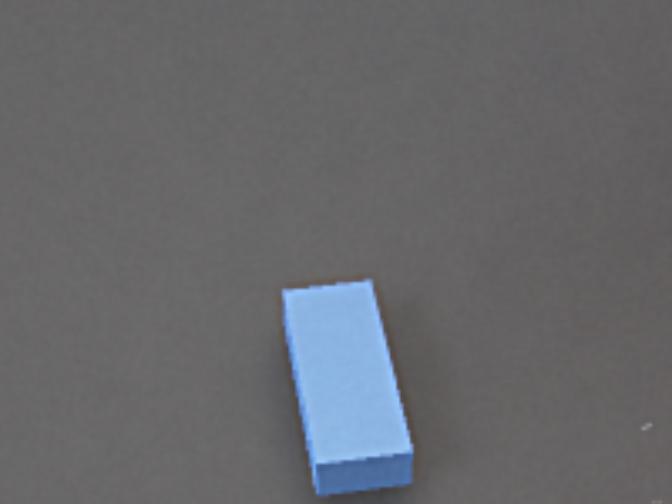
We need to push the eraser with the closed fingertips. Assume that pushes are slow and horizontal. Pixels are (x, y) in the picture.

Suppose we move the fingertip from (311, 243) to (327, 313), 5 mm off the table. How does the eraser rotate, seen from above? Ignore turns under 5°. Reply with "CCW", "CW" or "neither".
neither
